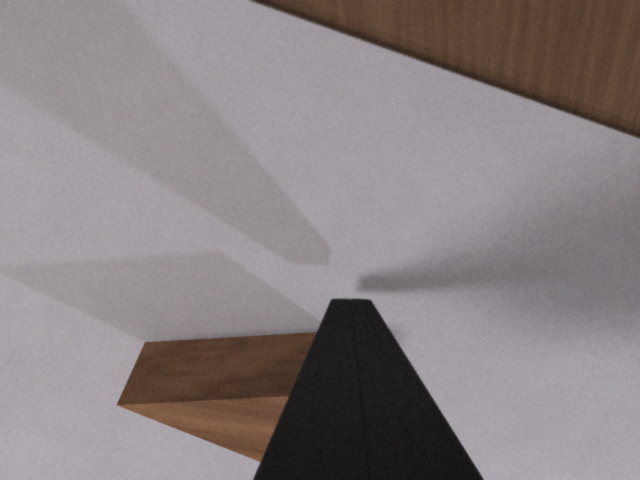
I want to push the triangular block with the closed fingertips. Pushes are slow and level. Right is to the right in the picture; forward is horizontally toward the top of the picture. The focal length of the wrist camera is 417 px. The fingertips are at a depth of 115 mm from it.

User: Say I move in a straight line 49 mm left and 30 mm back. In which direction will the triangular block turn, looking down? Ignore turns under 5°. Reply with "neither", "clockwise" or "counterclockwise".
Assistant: counterclockwise
